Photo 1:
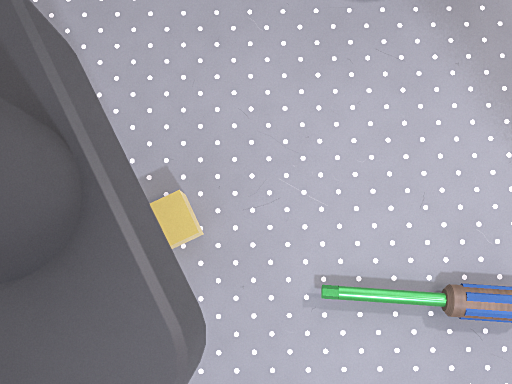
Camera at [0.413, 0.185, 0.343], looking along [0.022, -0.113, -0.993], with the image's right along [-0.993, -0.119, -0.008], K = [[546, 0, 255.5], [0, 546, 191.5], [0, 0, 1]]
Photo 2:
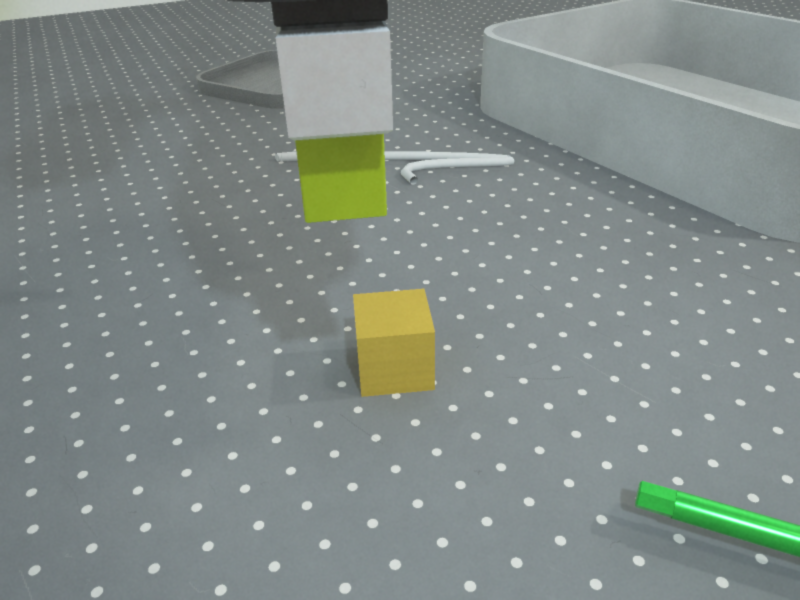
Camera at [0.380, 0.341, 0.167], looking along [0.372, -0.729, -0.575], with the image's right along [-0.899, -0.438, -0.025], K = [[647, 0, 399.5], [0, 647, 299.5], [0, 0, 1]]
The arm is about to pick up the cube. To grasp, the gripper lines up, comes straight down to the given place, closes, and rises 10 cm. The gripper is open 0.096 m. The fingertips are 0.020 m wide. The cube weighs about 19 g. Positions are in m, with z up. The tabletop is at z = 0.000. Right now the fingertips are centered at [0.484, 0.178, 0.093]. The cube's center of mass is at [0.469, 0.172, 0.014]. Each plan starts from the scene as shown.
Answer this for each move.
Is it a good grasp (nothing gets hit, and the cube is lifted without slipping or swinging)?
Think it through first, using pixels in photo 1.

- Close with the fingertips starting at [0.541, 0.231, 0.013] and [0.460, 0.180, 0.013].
Open fingertips: [38, 305] and [185, 237]
Their height above the table: 0.013 m
Way in: a finger hits the cube at [191, 236].
Answer: No

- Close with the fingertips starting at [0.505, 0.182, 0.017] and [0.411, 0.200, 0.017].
Open fingertips: [107, 231] and [261, 280]
Their height above the table: 0.017 m
Way in: clear.
The fingers overlap it by 0.011 m from their tips.
They meet a corner or a slope.
That's too steep for friction to hold.
Answer: No
